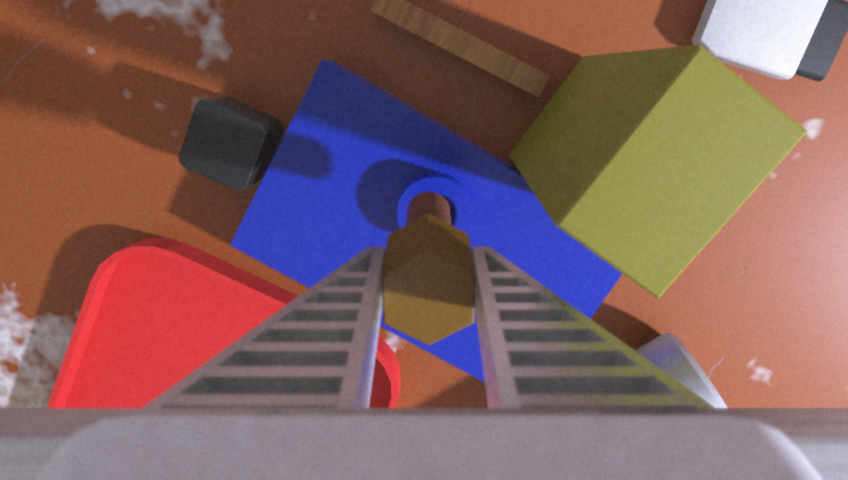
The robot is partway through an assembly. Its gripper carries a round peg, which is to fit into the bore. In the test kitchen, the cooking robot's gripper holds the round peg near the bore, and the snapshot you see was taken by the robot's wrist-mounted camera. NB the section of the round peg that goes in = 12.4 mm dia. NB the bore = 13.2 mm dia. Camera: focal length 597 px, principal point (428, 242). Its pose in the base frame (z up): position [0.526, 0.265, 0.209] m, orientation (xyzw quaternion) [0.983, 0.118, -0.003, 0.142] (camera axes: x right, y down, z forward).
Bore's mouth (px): (434, 214)
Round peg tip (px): (428, 211)
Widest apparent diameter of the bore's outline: 41 px
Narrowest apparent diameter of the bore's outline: 40 px
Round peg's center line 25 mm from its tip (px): (428, 245)
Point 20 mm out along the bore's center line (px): (432, 231)
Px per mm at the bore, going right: 3.2
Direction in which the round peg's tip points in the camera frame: [0.00, -0.39, 0.92]
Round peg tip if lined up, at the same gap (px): (433, 226)
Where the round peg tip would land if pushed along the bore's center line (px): (430, 201)

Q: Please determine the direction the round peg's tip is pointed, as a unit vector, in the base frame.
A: [-0.07, 0.11, -0.99]

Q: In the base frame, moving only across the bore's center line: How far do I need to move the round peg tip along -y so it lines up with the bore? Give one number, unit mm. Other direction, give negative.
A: 3.9

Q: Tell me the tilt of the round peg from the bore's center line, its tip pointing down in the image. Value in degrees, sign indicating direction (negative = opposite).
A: -7

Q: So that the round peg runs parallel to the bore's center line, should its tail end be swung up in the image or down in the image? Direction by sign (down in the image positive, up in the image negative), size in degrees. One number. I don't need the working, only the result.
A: -7

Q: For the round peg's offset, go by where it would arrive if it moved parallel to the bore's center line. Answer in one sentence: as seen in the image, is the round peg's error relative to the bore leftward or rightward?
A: Its error is leftward.

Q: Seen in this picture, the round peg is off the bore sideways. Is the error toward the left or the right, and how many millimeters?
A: Toward the left, 1.4 mm

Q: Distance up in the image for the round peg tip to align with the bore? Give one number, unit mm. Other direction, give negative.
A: -4.4

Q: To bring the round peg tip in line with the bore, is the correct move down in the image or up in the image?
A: Down

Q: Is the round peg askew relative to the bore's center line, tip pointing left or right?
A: Left

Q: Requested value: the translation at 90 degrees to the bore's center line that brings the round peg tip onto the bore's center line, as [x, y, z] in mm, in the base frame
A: [2.4, -3.9, 0.0]
